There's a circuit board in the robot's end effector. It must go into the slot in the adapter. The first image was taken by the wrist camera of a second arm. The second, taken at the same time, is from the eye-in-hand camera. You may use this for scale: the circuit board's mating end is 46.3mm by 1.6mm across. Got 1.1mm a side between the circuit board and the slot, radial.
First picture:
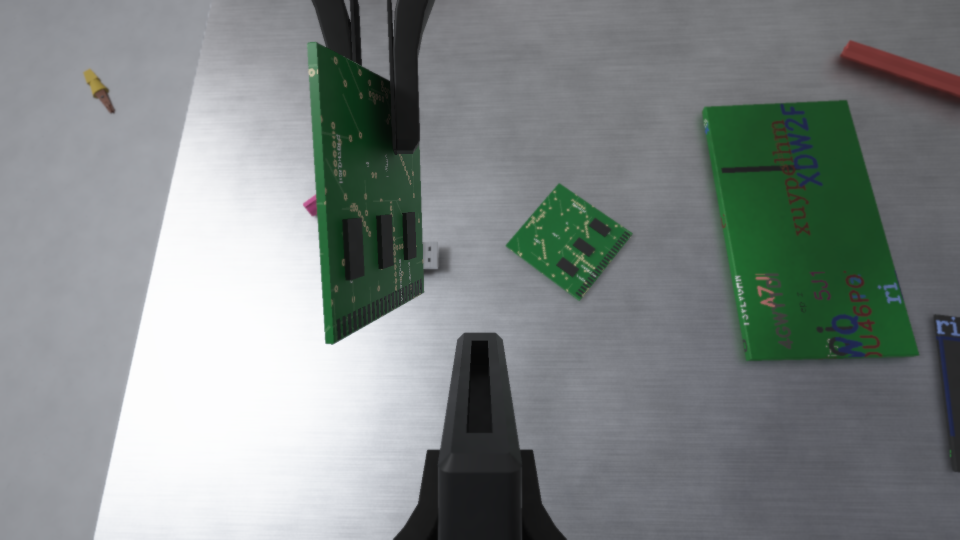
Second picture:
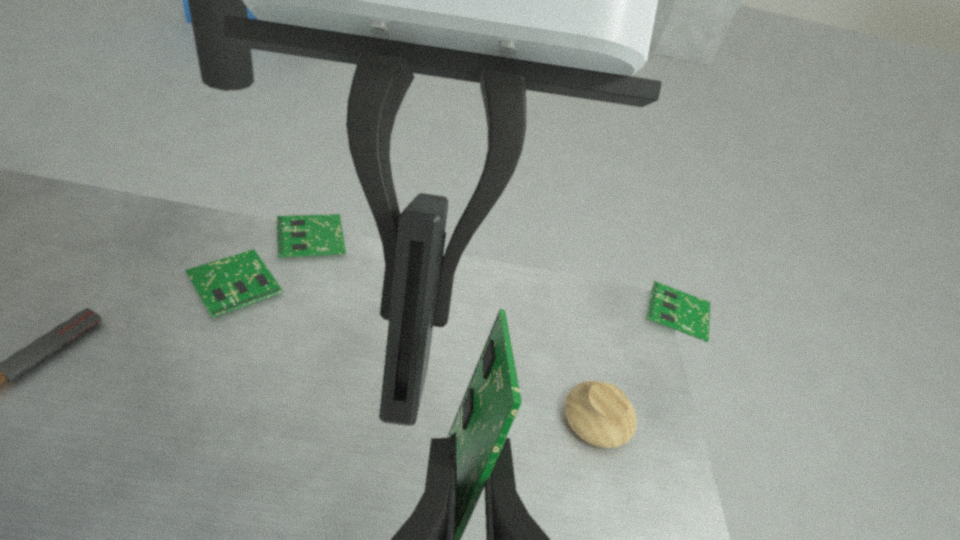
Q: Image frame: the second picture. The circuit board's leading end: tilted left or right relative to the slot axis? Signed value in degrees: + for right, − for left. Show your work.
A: Leading end at [471, 384]
30 mm back along its center line: [471, 449]
If it were straight, that would be at [469, 449]
The difference has a component of 2.2 px right
At about 4.58 px/mm, that's 2.2 / 4.58 = 0.5 mm
Its tail end leans asin(0.5 / 30) = 1° that way, so its leading end points left
So: -1
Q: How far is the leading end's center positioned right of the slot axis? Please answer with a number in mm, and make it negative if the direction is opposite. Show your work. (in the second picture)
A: Leading end at [471, 384], slot at [408, 324]
Gap along the axis ≈ 9.5 mm
Pushed straight in, it lands at [471, 368]
Its miss has a component of 70.7 px right
Scale that way ≈ 3.5 px/mm
Offset = 70.7 / 3.5 = 20.2 mm
So: 20.2
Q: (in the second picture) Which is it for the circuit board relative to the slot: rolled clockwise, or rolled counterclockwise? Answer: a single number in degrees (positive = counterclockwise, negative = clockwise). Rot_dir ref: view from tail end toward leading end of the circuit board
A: -13
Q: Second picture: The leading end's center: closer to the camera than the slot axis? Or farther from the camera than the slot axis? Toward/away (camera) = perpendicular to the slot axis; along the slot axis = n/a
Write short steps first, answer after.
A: The second picture: leading end at [471, 384], slot at [408, 324]
The first picture: leading end at [384, 313], slot at [479, 375]
Let g be the gap along the axis, d the offset away from the second picture's camera, and s the offset to the right in the second picture
s ≈ 20.2 mm
In the second picture it looks 9.6 mm out along the axis: 0.38 g + 0.91 d - 0.16 s = 9.6
In the first picture it looks 12.6 mm out along the axis: 0.94 g + 0.33 d + 0.02 s = 12.6
Solving: g = 9.4 mm, d = 10.2 mm
So: Farther
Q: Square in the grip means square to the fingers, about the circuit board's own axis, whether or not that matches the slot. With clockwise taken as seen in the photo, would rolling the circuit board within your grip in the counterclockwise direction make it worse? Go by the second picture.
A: No
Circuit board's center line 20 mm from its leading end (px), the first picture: [380, 217]
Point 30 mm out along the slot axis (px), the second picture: [390, 372]
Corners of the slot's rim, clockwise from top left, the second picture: [410, 240], [424, 242], [405, 401], [393, 400]
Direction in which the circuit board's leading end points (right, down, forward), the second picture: [-0.02, -0.27, 0.96]
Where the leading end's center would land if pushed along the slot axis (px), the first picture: [385, 357]
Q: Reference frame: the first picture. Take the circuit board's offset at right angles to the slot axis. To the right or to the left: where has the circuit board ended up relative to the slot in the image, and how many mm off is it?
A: To the left, 18.6 mm
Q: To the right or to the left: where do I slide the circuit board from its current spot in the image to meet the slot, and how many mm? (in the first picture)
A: To the right, 18.6 mm
